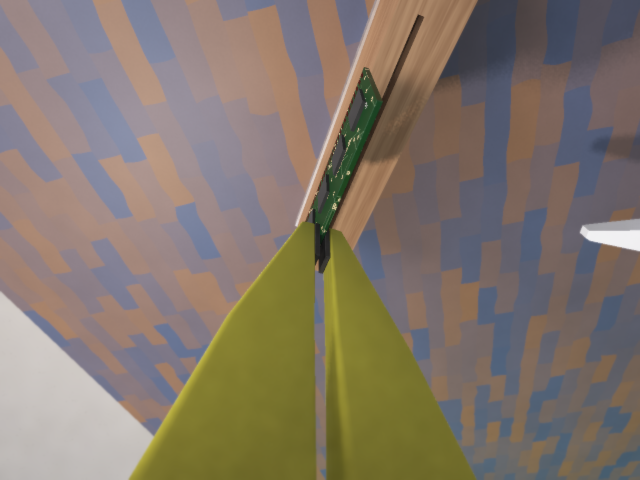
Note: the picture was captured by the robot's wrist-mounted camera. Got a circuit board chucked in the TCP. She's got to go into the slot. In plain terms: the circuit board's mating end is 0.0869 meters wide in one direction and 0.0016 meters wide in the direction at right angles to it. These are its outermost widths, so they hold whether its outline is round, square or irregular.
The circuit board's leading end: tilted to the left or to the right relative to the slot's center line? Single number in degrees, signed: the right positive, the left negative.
0

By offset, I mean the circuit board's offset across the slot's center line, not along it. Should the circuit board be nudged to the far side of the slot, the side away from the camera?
No

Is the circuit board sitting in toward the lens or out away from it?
out

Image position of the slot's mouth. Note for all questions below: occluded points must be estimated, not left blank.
(363, 148)

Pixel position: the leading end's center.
(319, 189)

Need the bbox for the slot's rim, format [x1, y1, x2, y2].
[322, 20, 421, 238]

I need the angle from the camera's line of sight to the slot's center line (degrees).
25 degrees

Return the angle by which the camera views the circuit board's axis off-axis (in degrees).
30 degrees

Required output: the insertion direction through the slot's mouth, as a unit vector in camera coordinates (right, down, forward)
[-0.01, -0.61, 0.79]

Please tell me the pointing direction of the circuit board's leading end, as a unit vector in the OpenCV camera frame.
[-0.01, -0.61, 0.79]

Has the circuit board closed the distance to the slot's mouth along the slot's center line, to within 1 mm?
no

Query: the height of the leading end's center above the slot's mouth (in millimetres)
8.1 mm

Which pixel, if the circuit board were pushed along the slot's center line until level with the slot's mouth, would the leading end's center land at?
(319, 178)

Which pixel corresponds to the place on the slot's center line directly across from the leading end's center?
(365, 158)

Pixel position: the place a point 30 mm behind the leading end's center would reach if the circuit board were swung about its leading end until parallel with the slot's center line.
(320, 240)
